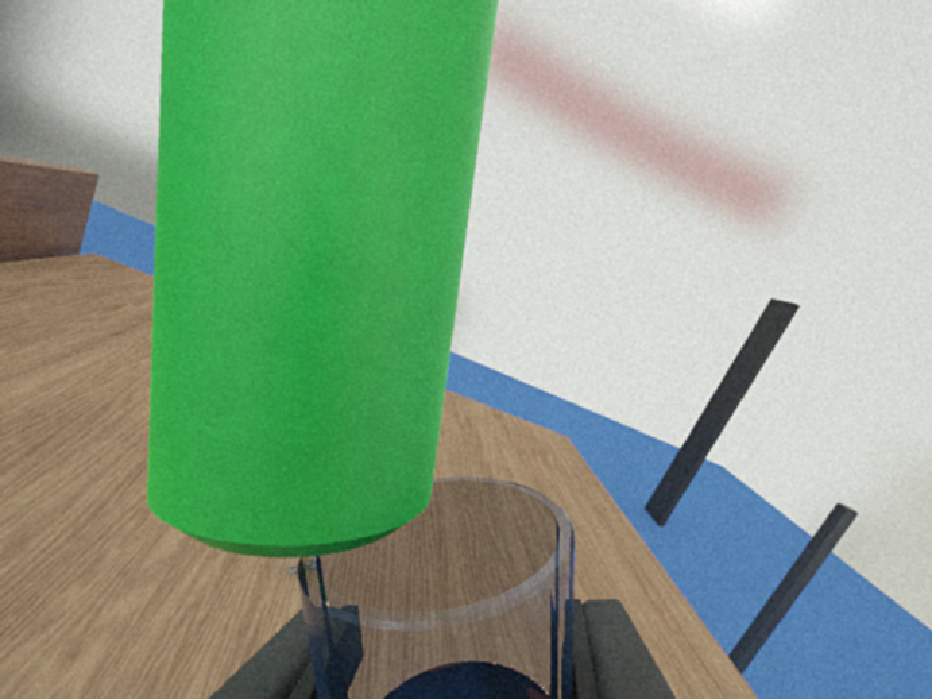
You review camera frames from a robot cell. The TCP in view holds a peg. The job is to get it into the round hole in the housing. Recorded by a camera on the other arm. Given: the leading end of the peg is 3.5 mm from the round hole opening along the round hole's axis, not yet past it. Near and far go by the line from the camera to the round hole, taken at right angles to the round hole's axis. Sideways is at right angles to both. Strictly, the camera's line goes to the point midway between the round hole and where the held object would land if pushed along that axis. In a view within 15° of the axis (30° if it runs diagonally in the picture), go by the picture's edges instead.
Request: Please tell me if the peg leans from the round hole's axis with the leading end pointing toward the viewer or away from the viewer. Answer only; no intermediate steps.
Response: Toward
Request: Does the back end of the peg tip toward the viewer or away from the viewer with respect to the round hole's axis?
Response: Away
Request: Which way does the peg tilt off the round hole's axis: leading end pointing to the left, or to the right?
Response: Left
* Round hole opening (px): (443, 530)
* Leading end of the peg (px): (304, 507)
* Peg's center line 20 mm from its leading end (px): (325, 275)
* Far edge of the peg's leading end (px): (310, 473)
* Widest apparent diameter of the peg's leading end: 225 px
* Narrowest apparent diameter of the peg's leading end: 84 px
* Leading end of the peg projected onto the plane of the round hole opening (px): (309, 542)
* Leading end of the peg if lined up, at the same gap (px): (441, 496)
